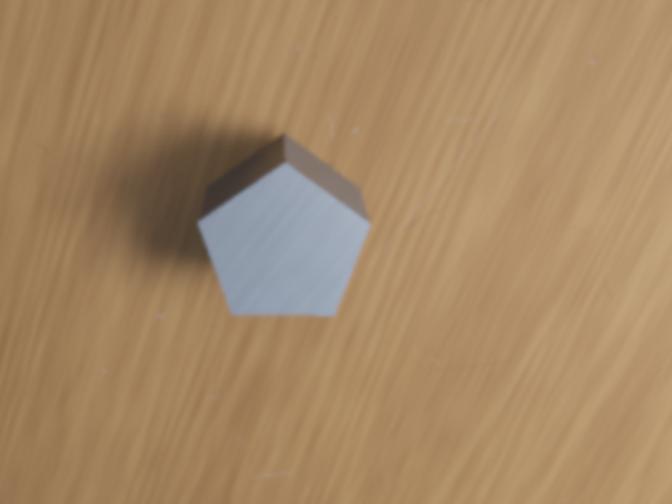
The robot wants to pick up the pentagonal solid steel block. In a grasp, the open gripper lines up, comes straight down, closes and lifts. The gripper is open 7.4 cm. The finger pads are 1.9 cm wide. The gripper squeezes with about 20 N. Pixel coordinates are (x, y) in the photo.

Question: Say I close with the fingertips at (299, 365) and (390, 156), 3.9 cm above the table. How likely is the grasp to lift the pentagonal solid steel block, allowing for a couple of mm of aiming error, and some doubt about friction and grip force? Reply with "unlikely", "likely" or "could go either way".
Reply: unlikely
